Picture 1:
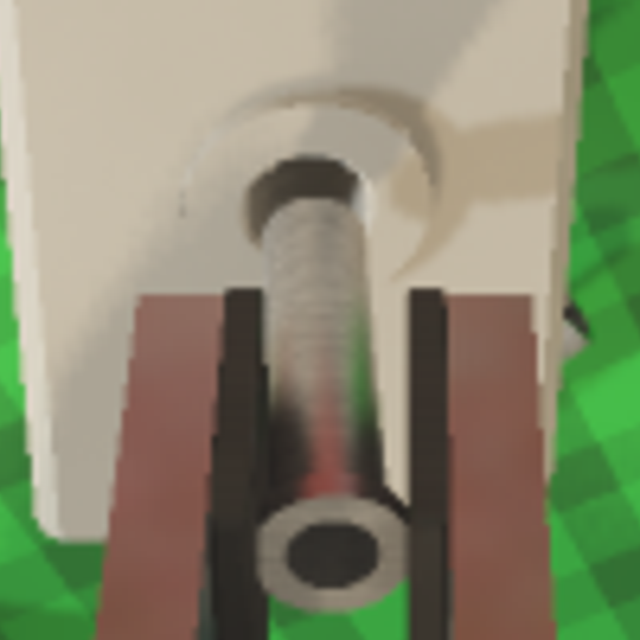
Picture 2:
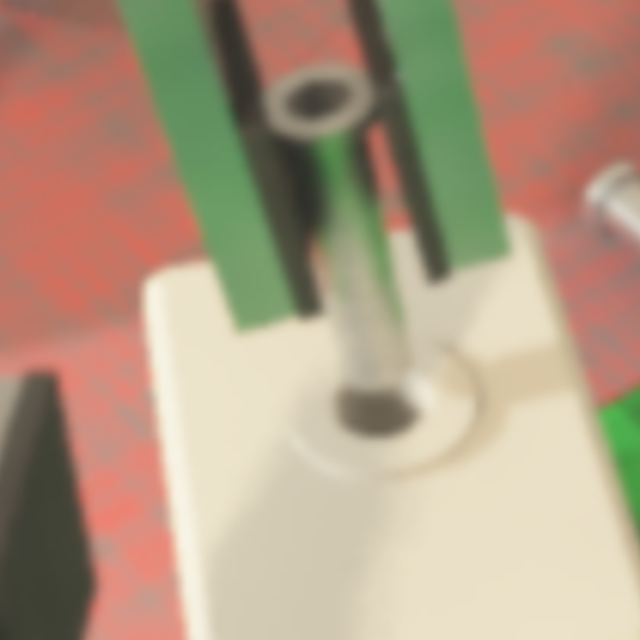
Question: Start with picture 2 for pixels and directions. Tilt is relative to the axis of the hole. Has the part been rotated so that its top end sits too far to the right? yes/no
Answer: no
